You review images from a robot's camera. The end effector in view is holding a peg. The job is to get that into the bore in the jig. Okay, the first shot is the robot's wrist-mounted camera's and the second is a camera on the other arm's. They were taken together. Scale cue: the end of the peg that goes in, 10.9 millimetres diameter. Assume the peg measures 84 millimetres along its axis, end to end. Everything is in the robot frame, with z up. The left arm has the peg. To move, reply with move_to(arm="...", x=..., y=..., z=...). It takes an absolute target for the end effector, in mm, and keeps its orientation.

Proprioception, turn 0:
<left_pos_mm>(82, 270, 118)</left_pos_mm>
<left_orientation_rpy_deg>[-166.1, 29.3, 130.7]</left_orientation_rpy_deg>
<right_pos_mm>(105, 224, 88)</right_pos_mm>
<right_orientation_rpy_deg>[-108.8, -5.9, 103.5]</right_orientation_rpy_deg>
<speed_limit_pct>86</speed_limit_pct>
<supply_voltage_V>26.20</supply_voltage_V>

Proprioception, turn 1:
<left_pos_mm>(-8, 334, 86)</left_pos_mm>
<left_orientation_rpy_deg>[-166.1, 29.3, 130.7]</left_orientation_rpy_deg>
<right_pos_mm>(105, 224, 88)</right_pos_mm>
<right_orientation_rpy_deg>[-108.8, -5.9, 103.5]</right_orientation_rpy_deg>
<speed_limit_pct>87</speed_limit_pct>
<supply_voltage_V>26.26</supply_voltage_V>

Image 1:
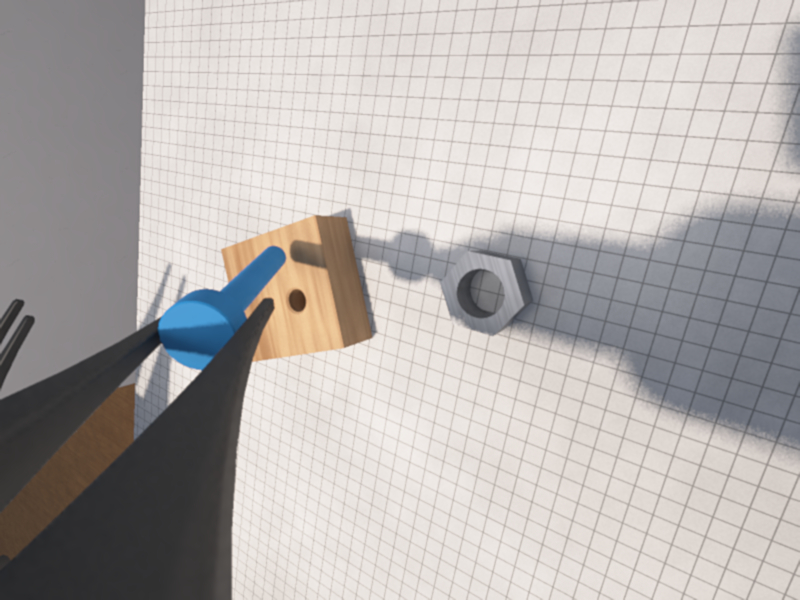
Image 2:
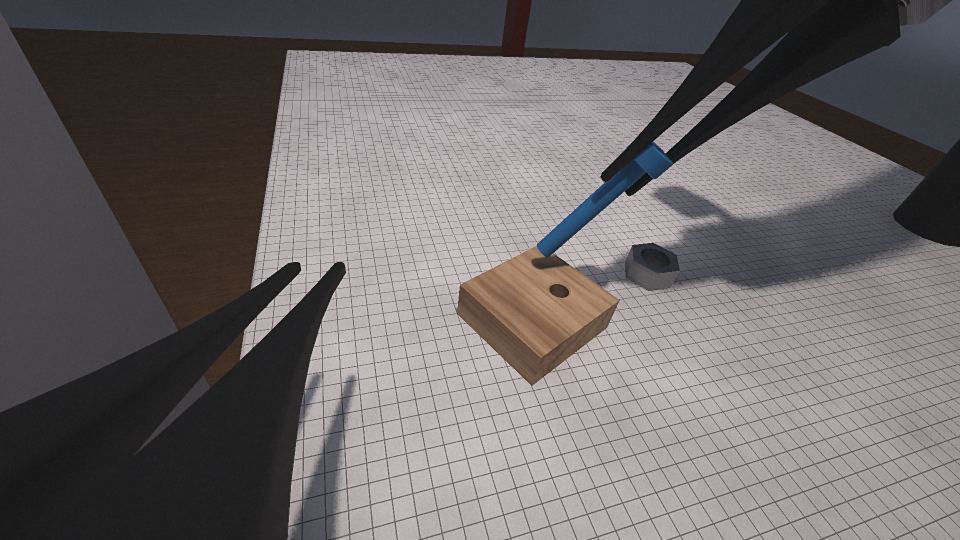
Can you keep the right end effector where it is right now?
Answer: move_to(arm="right", x=105, y=224, z=88)

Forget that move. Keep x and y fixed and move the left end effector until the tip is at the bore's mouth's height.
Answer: move_to(arm="left", x=-8, y=334, z=73)
